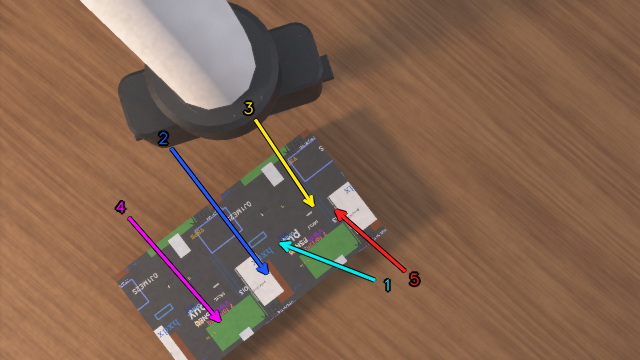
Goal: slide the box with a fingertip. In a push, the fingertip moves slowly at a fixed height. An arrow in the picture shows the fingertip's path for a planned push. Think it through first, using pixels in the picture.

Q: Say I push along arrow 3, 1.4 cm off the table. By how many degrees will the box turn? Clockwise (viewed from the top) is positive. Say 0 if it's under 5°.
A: Center of mass: (251, 253)
Path: (255, 120) to (312, 205)
Looking along the push, its line passes 5.2 cm left of the center of mass.
Pushing on the left turns it clockwise.
Answer: 25
